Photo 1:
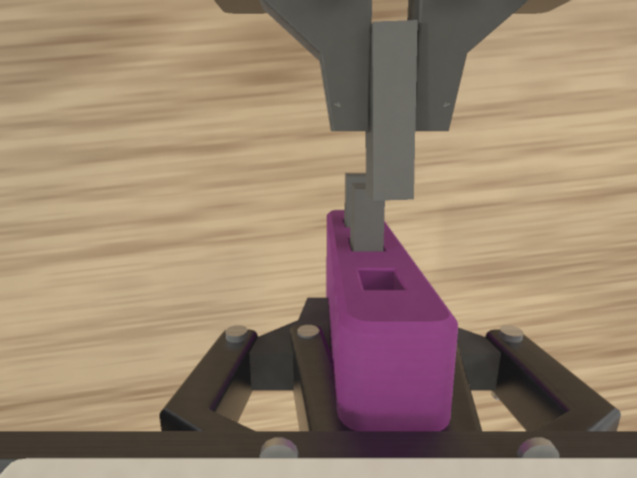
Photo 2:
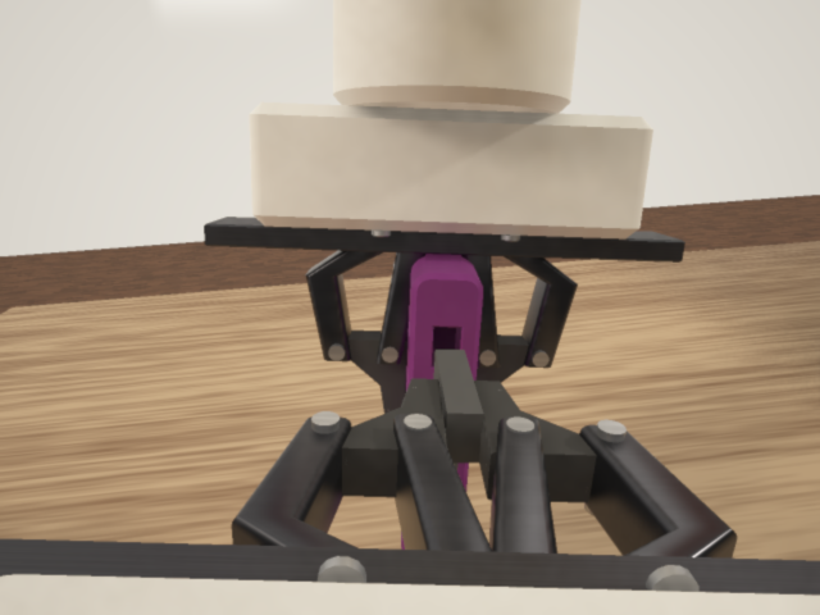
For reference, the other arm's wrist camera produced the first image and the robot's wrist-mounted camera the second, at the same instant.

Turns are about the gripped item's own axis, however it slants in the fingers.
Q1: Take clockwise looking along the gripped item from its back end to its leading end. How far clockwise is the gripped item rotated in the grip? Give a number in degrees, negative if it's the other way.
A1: 0

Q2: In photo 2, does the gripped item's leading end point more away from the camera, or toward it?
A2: away
